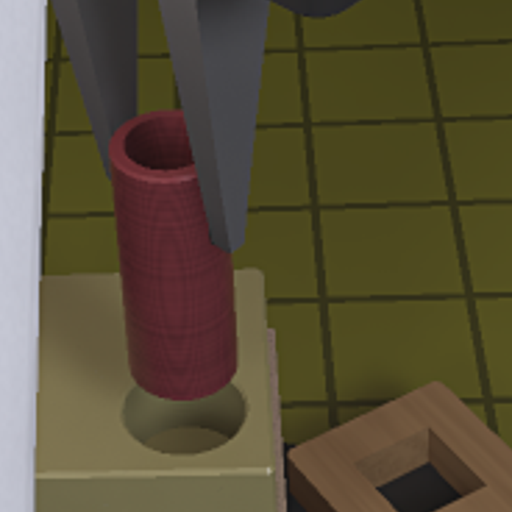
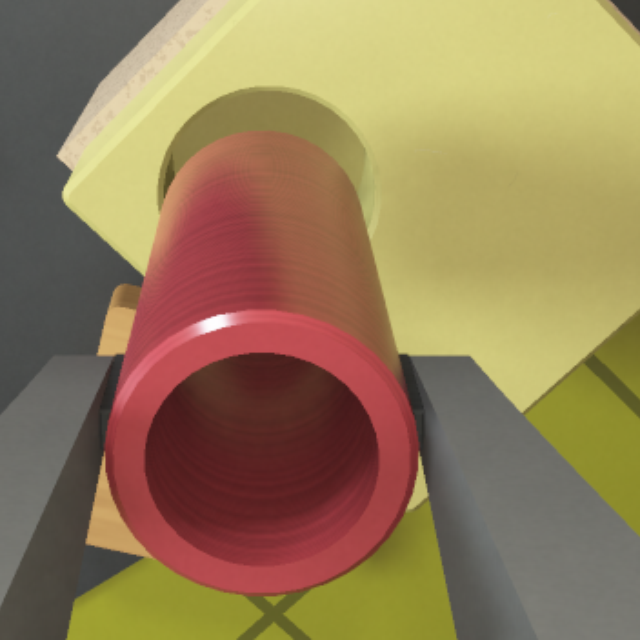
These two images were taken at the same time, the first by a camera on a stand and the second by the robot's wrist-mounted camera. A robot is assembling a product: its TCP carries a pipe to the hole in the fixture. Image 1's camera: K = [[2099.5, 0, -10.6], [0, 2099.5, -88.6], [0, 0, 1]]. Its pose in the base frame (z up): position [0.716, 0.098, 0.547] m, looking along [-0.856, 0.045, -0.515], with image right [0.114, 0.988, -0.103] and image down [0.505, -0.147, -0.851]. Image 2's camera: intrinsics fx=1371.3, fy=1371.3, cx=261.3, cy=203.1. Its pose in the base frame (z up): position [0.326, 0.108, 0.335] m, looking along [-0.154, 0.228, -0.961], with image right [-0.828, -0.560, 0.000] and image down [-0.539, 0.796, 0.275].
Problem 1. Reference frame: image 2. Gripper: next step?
It's lined up and straight, so push it straight in.
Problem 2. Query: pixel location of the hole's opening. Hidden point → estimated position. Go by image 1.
[183, 407]
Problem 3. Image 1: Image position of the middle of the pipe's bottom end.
[183, 361]
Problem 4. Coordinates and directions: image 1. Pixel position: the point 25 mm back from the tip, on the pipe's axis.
[178, 291]
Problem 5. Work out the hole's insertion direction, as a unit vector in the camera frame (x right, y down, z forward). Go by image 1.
[0.10, 0.85, 0.52]
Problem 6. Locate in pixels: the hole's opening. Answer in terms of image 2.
[269, 196]
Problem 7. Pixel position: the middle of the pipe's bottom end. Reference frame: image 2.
[261, 229]
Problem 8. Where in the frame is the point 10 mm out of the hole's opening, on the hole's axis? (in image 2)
[269, 213]
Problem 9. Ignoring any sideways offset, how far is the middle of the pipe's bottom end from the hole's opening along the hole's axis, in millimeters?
18.0 mm
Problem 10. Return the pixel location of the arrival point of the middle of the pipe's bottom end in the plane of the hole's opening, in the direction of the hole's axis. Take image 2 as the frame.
[261, 196]
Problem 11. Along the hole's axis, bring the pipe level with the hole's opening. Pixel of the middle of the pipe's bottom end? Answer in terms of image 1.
[186, 409]
